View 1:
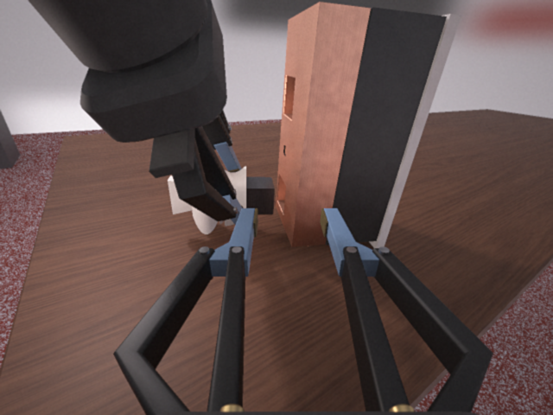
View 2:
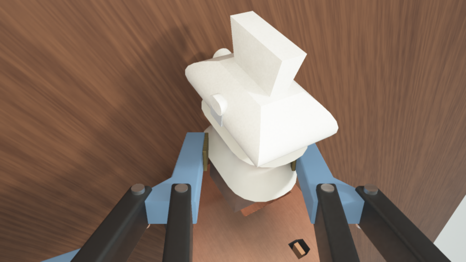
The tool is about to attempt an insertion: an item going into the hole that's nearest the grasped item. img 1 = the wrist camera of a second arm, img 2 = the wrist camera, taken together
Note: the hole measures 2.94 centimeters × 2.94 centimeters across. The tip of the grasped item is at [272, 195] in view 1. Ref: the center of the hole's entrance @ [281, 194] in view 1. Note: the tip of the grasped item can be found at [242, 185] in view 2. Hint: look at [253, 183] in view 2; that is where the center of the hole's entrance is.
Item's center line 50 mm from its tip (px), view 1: [216, 195]
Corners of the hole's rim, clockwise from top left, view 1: [279, 173], [285, 186], [283, 214], [277, 200]
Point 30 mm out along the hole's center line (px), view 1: [250, 195]
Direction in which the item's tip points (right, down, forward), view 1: [0.99, -0.01, 0.14]
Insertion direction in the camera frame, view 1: [0.98, -0.04, 0.20]
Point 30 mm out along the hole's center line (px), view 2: [256, 149]
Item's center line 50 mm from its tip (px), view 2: [253, 115]
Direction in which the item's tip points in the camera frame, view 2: [-0.07, 0.71, 0.71]
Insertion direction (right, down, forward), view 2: [0.00, 0.68, 0.73]
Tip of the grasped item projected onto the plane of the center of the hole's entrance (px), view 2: [242, 196]
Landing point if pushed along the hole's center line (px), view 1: [283, 195]

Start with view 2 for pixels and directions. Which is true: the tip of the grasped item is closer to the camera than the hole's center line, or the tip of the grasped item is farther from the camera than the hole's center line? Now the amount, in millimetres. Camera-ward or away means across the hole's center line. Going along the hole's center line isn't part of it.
Closer, 8.6 mm

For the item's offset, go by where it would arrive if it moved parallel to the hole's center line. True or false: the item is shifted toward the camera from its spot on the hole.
True

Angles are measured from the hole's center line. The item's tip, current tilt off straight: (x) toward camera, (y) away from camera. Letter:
x

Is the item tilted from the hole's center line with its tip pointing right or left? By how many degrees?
Left, 4°

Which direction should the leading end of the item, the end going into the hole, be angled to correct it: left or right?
right

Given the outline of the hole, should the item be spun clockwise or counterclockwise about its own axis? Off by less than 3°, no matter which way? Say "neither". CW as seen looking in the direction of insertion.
neither

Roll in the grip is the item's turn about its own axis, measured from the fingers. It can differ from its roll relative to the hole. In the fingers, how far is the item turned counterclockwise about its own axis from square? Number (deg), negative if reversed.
+30

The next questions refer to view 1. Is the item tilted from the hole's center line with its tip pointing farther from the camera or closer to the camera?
Closer

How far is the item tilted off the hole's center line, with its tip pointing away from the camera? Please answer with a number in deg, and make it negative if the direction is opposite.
-4
